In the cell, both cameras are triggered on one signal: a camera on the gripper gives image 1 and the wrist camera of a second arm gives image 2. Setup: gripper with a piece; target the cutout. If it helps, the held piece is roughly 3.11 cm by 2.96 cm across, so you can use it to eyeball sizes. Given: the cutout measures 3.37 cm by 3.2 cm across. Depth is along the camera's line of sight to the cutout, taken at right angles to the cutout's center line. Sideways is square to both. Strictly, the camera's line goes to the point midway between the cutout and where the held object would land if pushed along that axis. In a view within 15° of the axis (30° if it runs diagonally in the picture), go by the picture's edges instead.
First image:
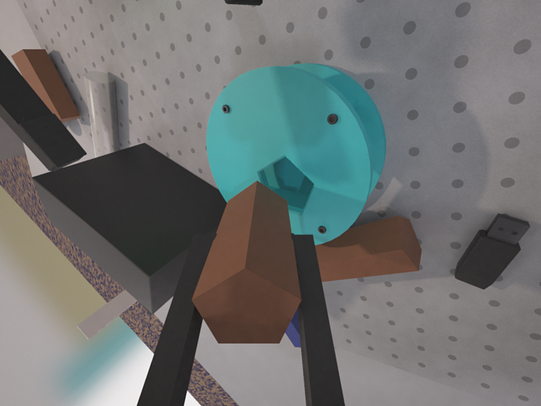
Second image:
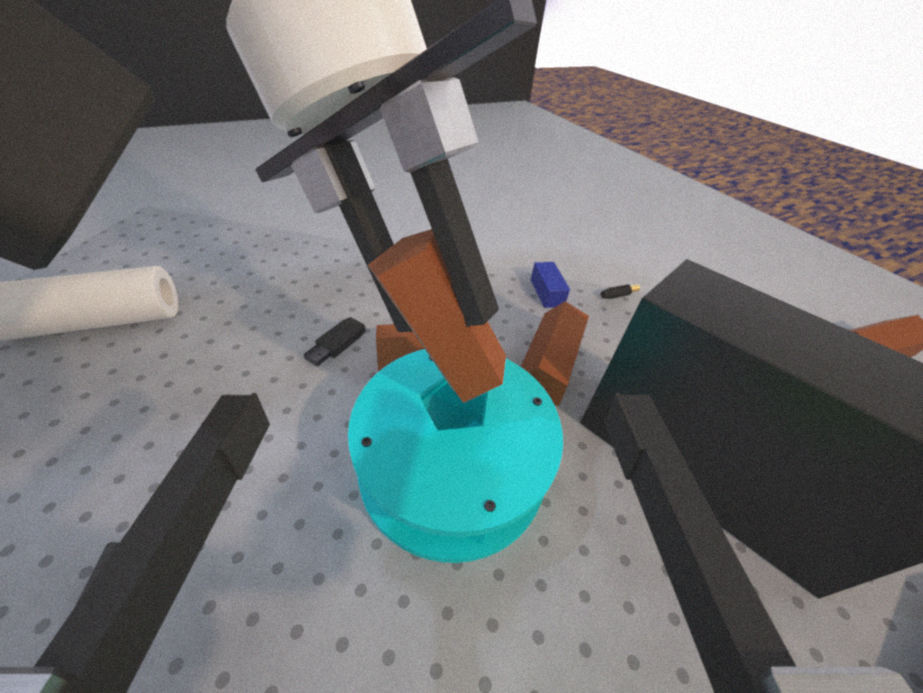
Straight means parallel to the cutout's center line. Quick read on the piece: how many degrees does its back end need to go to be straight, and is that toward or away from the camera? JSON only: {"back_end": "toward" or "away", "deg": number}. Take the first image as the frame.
{"back_end": "away", "deg": 26}
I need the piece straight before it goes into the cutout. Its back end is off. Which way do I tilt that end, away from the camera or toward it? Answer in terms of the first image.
Away from the camera.
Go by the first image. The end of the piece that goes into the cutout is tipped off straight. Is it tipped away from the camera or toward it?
away
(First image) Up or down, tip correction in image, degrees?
Down 18°
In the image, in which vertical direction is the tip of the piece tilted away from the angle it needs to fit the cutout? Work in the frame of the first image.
Up
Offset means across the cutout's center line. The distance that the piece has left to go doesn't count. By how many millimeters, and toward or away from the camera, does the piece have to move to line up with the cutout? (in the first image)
10.5 mm toward the camera.
